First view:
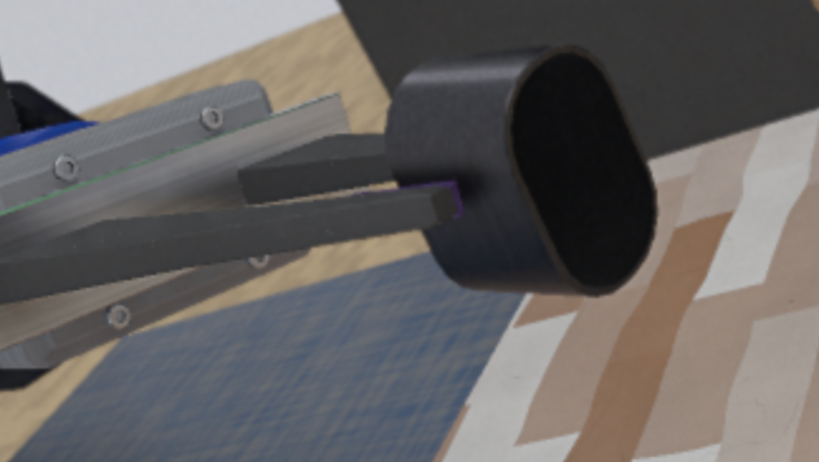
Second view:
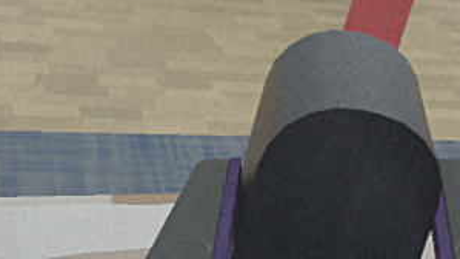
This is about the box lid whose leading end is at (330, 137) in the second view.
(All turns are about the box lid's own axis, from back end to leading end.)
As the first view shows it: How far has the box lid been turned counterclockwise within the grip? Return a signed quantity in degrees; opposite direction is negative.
15
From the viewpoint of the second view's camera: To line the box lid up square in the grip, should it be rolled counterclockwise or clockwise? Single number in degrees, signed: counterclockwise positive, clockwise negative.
15
